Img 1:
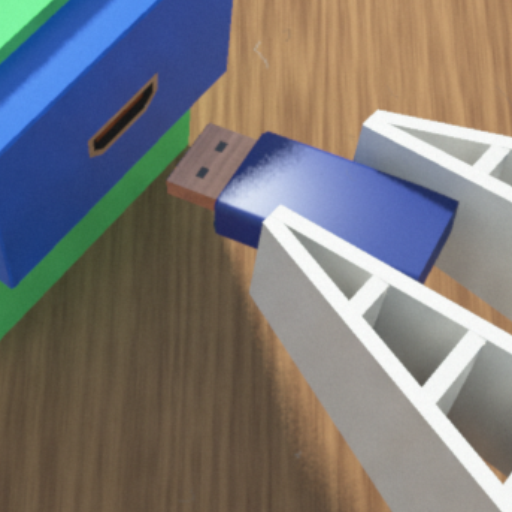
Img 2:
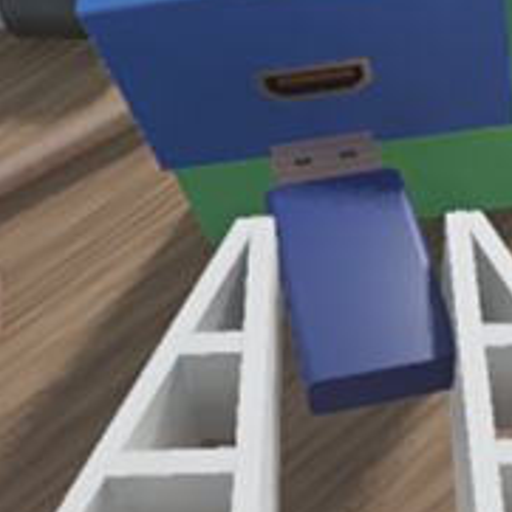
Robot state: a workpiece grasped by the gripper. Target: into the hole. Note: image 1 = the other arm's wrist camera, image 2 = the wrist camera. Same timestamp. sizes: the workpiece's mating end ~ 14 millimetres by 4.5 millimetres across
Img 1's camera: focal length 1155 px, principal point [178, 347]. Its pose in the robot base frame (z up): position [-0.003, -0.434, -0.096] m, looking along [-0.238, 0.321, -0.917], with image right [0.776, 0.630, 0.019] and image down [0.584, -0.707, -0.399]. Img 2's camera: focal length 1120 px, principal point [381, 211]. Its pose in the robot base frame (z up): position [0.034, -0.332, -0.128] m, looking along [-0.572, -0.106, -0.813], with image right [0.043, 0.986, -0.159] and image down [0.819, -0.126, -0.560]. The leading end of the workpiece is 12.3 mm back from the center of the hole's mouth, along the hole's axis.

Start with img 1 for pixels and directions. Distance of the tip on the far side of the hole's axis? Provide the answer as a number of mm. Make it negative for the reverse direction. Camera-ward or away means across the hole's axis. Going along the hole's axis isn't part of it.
0.6

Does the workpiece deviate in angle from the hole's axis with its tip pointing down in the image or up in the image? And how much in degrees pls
13.6° down

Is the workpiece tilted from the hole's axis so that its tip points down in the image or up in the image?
down

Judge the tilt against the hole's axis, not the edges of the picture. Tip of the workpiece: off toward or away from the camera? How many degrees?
Away, 1.6°

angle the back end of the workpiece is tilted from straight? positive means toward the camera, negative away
+1.6°

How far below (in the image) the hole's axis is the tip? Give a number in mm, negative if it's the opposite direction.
-0.4

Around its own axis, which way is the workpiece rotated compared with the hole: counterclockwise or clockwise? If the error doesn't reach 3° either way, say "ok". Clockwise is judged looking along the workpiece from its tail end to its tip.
clockwise

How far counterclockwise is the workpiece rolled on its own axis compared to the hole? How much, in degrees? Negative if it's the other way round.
-9.2
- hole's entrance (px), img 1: [123, 119]
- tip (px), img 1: [187, 161]
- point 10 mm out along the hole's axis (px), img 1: [172, 154]
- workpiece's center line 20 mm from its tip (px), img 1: [305, 205]
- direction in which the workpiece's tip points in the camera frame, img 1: [-0.88, -0.37, 0.29]
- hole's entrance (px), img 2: [315, 81]
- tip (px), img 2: [321, 149]
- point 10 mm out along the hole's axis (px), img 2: [315, 135]
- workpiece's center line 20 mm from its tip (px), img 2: [349, 254]
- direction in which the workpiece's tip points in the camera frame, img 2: [-0.22, -0.70, 0.68]
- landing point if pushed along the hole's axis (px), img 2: [319, 82]
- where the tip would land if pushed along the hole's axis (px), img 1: [126, 118]
